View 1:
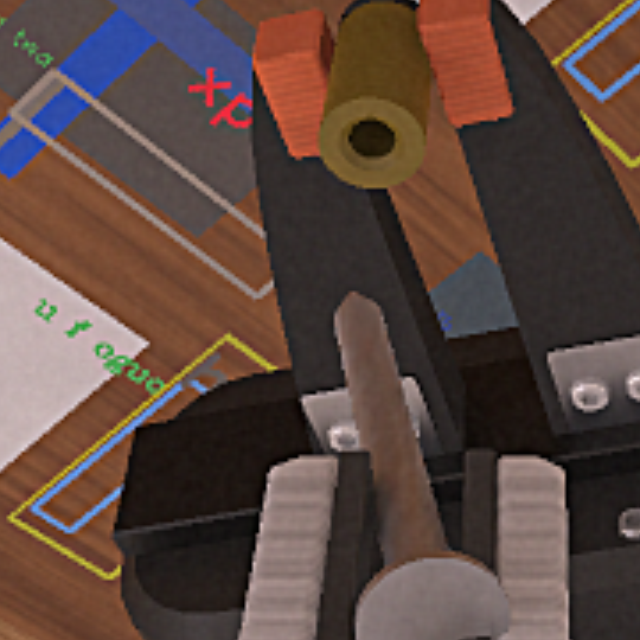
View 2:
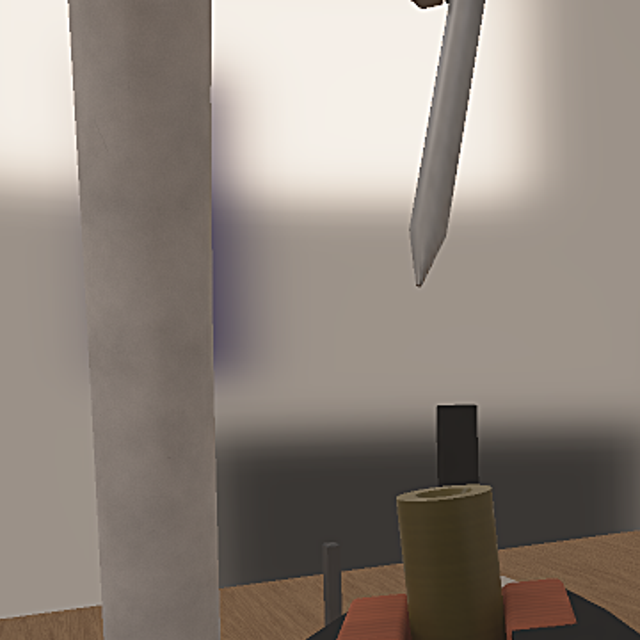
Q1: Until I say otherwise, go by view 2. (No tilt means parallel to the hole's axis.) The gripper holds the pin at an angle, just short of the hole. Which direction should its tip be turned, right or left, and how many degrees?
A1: Right, 15 degrees
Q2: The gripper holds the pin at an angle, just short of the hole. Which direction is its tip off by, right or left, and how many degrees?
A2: Left, 15 degrees
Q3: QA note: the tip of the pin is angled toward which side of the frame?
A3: Left
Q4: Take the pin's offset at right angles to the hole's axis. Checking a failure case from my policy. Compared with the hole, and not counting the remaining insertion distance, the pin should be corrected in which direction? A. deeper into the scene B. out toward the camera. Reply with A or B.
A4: A
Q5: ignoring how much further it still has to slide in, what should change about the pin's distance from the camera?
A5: make it farther
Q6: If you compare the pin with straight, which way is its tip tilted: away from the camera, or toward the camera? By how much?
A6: Toward the camera, 13 degrees
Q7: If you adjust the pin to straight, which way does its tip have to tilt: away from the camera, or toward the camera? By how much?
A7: Away from the camera, 13 degrees
